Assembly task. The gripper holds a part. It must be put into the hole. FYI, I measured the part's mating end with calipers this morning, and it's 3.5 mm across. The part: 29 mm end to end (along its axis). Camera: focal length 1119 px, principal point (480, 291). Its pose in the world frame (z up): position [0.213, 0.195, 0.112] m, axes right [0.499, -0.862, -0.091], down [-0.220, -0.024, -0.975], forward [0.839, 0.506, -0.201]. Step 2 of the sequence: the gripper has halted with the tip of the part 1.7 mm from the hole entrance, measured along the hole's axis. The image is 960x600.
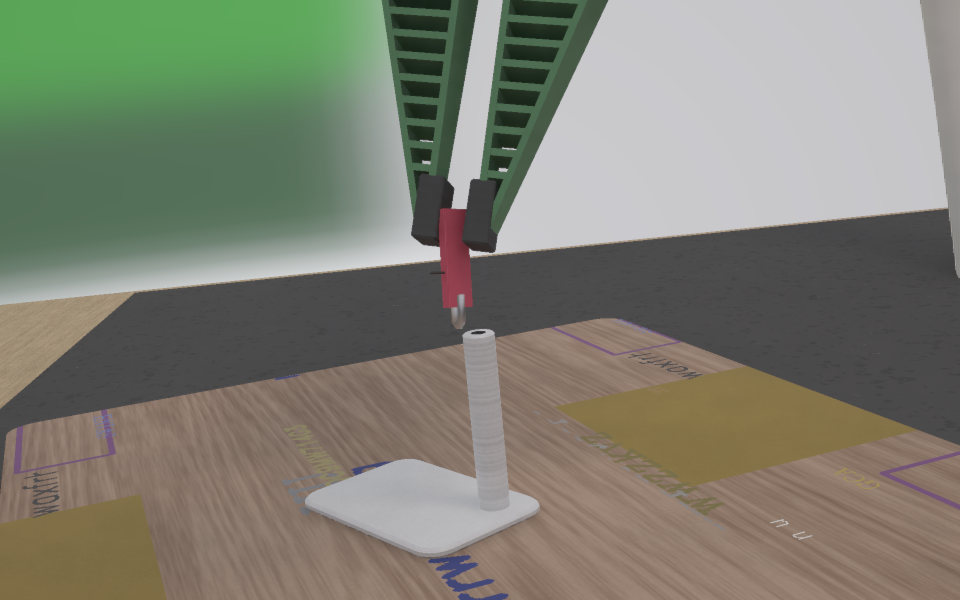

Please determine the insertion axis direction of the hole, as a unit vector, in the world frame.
[0.00, 0.00, -1.00]

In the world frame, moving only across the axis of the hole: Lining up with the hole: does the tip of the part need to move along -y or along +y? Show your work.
Move right ≈ 4.5 mm, along [0.53, -0.85, 0.00]
Move farther from the camera ≈ 1.0 mm, along [0.85, 0.53, 0.00]
y: 4.5 × -0.85 + 1.0 × 0.53 = -3.3 mm
Answer: -y

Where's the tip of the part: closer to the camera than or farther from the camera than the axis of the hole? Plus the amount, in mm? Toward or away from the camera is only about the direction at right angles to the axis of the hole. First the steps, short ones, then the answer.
Tip at (459, 328), hole at (478, 332)
Gap along the axis ≈ 1.7 mm
Pushed straight in, it lands at (459, 335)
Its miss has a component of 1.0 px closer to the camera
Scale that way ≈ 0.97 px/mm
Offset = 1.0 / 0.97 = 1.0 mm
Answer: closer, 1.0 mm

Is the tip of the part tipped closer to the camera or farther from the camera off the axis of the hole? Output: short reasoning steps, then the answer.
If it were straight, the part would be seen about 77° from end-on
It's seen about 90° from end-on
Its tail end leans 90 - 77 = 13° farther from the camera, so its tip points closer to the camera
Answer: closer

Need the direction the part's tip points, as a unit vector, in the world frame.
[-0.21, -0.09, -0.97]

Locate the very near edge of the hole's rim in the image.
(478, 334)

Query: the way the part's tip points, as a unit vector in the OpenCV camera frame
[0.06, 1.00, -0.03]

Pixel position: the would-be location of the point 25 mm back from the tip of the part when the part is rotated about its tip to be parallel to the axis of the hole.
(449, 227)
